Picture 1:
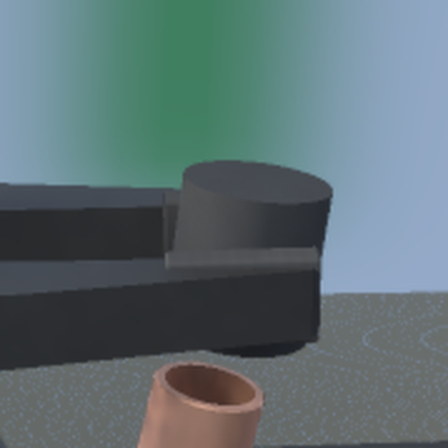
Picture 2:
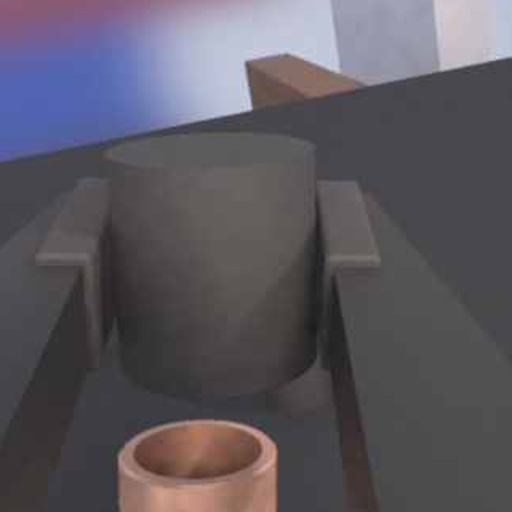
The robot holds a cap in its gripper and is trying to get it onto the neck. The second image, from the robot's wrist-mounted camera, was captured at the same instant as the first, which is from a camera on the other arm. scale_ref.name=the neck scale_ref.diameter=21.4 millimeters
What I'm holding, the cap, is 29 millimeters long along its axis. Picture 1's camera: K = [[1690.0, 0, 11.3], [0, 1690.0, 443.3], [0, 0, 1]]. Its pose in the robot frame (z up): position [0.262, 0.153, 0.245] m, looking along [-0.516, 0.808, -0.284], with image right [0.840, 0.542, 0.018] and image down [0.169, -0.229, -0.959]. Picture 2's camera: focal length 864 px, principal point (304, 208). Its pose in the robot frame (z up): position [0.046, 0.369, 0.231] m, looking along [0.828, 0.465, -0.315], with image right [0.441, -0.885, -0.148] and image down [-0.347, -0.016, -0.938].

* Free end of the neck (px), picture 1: (210, 384)
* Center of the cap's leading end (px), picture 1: (235, 331)
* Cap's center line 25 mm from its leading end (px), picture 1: (254, 201)
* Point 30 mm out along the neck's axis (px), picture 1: (246, 237)
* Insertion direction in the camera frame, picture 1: [-0.17, 0.88, 0.44]
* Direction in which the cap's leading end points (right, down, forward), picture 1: [-0.09, 0.91, 0.42]
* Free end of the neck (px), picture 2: (198, 449)
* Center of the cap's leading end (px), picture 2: (219, 356)
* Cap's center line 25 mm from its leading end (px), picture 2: (212, 176)
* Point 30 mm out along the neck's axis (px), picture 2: (196, 234)
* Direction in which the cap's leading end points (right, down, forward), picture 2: [0.01, 0.97, 0.24]
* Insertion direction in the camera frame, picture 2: [-0.01, 0.99, 0.15]
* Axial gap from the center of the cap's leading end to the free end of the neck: 12.7 mm
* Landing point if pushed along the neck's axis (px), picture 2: (220, 444)
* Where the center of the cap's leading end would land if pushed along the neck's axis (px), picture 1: (219, 392)
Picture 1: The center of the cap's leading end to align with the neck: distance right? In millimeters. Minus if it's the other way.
-2.2
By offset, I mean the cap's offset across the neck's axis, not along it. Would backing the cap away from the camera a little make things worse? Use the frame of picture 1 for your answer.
No
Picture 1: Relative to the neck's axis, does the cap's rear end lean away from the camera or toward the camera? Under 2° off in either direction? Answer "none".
none
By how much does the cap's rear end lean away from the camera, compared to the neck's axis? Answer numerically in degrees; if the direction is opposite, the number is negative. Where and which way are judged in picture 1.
1
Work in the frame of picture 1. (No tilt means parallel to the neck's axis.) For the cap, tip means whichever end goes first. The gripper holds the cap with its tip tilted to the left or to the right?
The tip is tilted to the right.
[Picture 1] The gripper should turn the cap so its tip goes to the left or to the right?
So the tip goes to the left.
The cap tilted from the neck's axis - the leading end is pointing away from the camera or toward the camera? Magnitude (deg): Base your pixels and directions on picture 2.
Away, 5°
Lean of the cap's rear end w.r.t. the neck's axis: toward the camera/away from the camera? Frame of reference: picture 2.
Toward
